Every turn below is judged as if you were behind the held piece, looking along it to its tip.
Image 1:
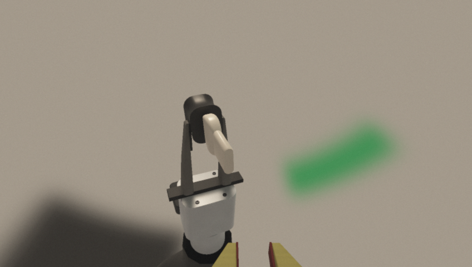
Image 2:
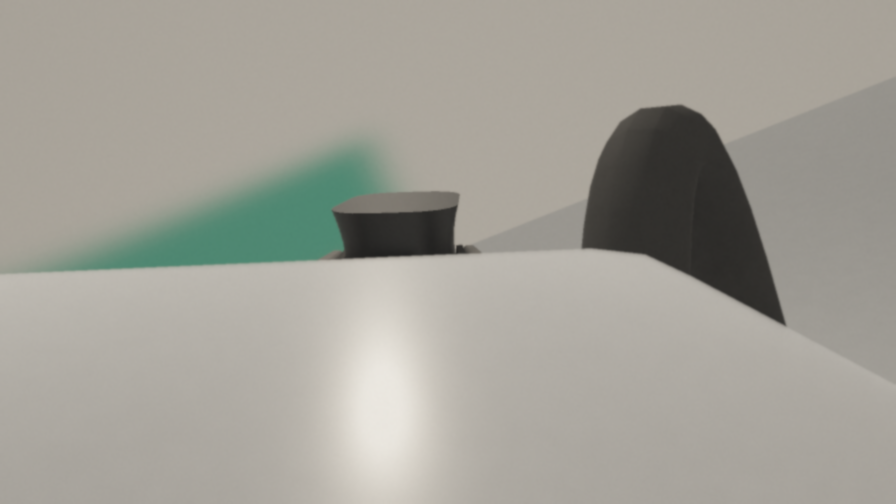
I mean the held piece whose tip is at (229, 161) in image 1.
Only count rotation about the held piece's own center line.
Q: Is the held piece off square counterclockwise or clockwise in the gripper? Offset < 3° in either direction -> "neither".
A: clockwise
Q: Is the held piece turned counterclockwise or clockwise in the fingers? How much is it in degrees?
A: clockwise, 4.4°
